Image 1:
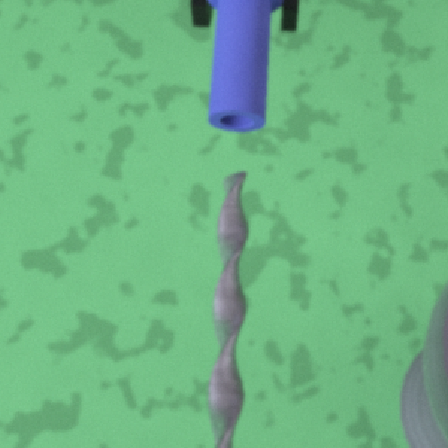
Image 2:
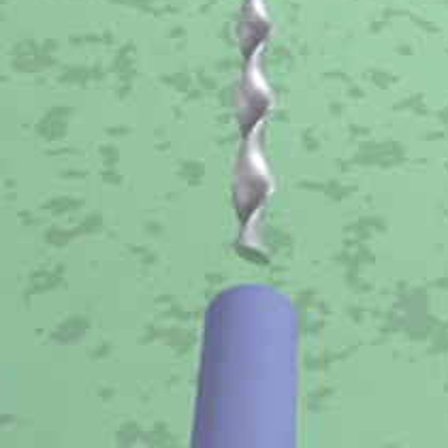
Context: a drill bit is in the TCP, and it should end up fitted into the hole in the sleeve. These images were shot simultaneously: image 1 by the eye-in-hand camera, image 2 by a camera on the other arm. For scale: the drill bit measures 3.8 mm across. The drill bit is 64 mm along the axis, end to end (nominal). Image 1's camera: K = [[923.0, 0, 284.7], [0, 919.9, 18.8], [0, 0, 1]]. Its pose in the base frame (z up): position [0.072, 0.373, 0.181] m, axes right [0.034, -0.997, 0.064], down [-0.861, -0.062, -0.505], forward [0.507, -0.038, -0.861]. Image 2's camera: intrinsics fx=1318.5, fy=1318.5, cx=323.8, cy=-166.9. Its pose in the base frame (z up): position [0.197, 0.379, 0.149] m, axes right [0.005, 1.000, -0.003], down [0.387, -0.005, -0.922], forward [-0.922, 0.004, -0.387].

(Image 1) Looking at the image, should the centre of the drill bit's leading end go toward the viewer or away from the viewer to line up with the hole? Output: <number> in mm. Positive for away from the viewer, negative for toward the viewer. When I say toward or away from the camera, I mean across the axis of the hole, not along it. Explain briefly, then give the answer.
Image 1: leading end at (235, 177), hole at (236, 121)
Image 2: leading end at (252, 255), hole at (251, 321)
Let g be the gap along the axis, d the offset away from image 1's camera, and s the offset to the right in image 1
s ≈ 0.2 mm
In image 1 it looks 6.7 mm out along the axis: 0.93 g + 0.37 d = 6.7
In image 2 it looks 5.1 mm out along the axis: 0.66 g - 0.75 d - 0.06 s = 5.1
Solving: g = 7.3 mm, d = -0.4 mm
Final answer: 0.4
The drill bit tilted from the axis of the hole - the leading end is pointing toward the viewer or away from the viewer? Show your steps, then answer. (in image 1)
If it were straight, the drill bit would be seen about 71° from end-on
It's seen about 56° from end-on
Its tail end leans 71 - 56 = 15° toward the viewer, so its leading end points away from the viewer
Final answer: away
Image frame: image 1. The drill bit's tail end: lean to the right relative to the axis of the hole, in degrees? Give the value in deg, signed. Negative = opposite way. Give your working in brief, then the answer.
Leading end at (235, 177)
20 mm back along its center line: (228, 337)
If it were straight, that would be at (223, 352)
The difference has a component of 3.6 px to the right
At about 9.32 px/mm, that's 3.6 / 9.32 = 0.4 mm
Its tail end leans asin(0.4 / 20) = 1° that way, so its leading end points to the left
Final answer: 1
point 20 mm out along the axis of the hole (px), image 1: (225, 284)
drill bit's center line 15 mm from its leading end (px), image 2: (255, 114)
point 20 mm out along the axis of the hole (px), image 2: (261, 166)
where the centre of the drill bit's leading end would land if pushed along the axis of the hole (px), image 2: (248, 318)
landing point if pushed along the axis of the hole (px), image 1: (238, 120)
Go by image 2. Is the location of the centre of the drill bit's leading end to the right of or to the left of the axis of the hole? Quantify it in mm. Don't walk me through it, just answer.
0.3 mm left
